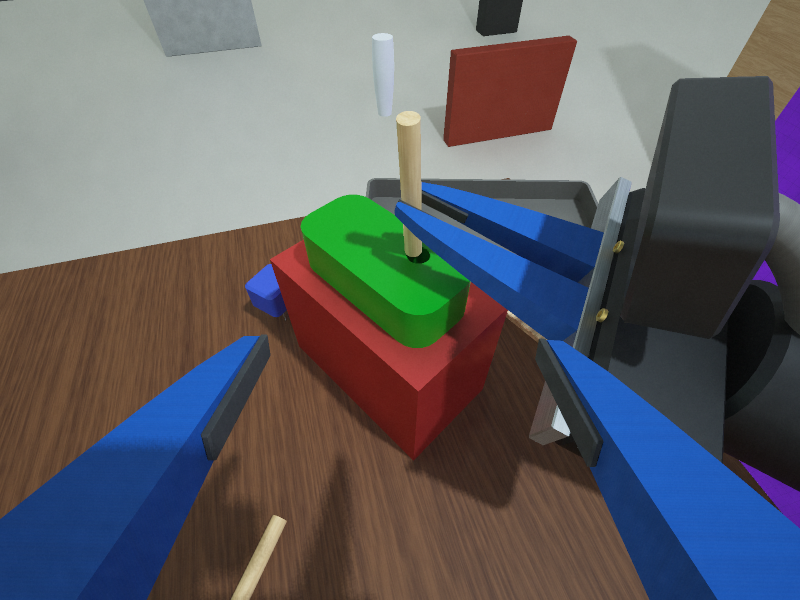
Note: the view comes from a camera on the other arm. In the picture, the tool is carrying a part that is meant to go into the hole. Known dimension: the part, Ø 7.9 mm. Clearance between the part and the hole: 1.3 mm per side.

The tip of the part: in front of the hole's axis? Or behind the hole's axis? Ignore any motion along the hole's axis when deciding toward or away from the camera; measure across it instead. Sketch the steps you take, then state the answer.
Tip at (413, 250), hole at (418, 254)
Gap along the axis ≈ 0.7 mm
Pushed straight in, it lands at (413, 251)
Its miss has a component of 3.4 px away from the viewer
Scale that way ≈ 1.52 px/mm
Offset = 3.4 / 1.52 = 2.2 mm
Answer: Behind

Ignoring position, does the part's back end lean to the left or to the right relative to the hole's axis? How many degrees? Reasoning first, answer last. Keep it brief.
Tip at (413, 250)
50 mm back along its center line: (409, 160)
If it were straight, that would be at (416, 150)
The difference has a component of 6.0 px to the left
At about 2.77 px/mm, that's 6.0 / 2.77 = 2.2 mm
Its back end leans asin(2.2 / 50) = 3° that way, so its tip points to the right
Answer: 3° left

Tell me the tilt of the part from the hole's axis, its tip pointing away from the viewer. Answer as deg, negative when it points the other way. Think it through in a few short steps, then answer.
Tip at (413, 250)
50 mm back along its center line: (409, 160)
If it were straight, that would be at (416, 150)
The difference has a component of 9.6 px toward the viewer
At about 1.51 px/mm, that's 9.6 / 1.51 = 6.4 mm
Its back end leans asin(6.4 / 50) = 7° that way, so its tip points away from the viewer
Answer: 7

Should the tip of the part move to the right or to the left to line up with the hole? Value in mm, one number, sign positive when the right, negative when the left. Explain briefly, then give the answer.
Tip at (413, 250), hole at (418, 254)
Gap along the axis ≈ 0.7 mm
Pushed straight in, it lands at (413, 251)
Its miss has a component of 5.2 px to the left
Scale that way ≈ 2.18 px/mm
Offset = 5.2 / 2.18 = 2.4 mm
Answer: 2.4
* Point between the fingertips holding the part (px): (402, 196)
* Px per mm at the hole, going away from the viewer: 1.5
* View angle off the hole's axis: 46°
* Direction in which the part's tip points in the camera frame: [0.05, 0.54, 0.84]
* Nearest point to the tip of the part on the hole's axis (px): (418, 253)
